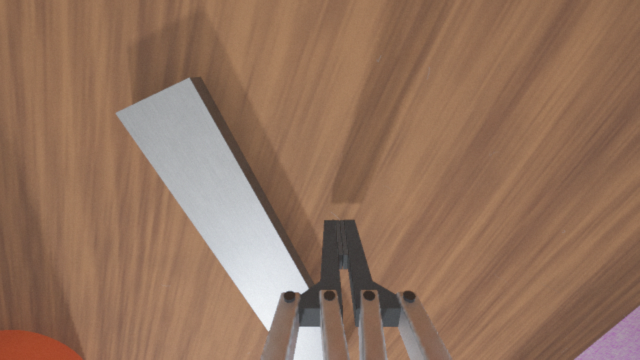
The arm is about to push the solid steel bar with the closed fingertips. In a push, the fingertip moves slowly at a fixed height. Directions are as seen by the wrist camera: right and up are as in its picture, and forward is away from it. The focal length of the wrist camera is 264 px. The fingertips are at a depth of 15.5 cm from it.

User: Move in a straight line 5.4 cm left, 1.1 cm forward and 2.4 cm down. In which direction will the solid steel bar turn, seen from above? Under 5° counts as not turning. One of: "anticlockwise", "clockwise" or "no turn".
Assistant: no turn
